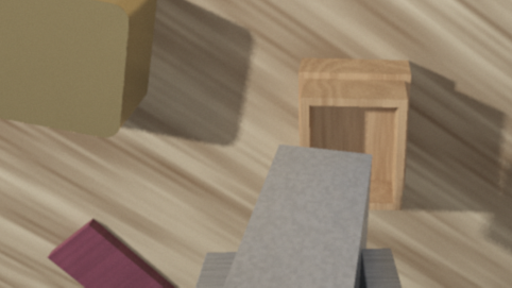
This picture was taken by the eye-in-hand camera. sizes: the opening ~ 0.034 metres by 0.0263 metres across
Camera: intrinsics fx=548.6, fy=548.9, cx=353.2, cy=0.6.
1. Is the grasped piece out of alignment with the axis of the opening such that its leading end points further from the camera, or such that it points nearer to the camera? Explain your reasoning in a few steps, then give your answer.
If it were straight, the grasped piece would be seen about 38° from end-on
It's seen about 43° from end-on
Its tail end leans 43 - 38 = 5° further from the camera, so its leading end points nearer to the camera
So: Nearer
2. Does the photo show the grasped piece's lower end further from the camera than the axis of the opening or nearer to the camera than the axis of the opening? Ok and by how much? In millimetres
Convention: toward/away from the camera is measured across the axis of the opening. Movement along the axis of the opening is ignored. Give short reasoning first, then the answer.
Leading end at (324,196), opening at (352,156)
Gap along the axis ≈ 22.5 mm
Pushed straight in, it lands at (329,147)
Its miss has a component of 7.4 px nearer to the camera
Scale that way ≈ 2.85 px/mm
Offset = 7.4 / 2.85 = 2.6 mm
So: 2.6 mm nearer
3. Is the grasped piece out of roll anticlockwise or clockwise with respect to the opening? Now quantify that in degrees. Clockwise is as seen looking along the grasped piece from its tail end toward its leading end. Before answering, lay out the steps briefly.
Across its leading end, its midline runs from (283,191) to (367,201)
Matched to the opening, that would run from (283,192) to (367,200)
So it's rolled about 1° clockwise
So: 1 degree clockwise
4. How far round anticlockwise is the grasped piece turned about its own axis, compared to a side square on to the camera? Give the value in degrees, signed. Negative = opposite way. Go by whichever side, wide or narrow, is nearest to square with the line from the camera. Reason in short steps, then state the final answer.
Across its leading end, its midline runs from (283,191) to (367,201)
Square to the camera, that would run from (283,185) to (366,206)
So it's rolled about 9° anticlockwise
So: +9
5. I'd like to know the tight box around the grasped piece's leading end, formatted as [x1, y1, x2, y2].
[282, 144, 369, 244]
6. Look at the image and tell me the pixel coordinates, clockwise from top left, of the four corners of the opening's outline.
(309,105), (398,107), (393,203), (309,201)
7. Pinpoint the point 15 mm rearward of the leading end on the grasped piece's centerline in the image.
(314,241)
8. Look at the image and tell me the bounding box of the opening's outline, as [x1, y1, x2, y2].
[309, 105, 398, 203]
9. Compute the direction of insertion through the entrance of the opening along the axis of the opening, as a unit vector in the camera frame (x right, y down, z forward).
[0.01, -0.32, 0.95]
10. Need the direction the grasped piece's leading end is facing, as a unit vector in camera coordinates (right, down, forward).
[0.12, -0.39, 0.91]
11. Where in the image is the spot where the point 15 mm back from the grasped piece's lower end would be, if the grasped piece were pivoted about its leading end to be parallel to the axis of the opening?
(320,237)
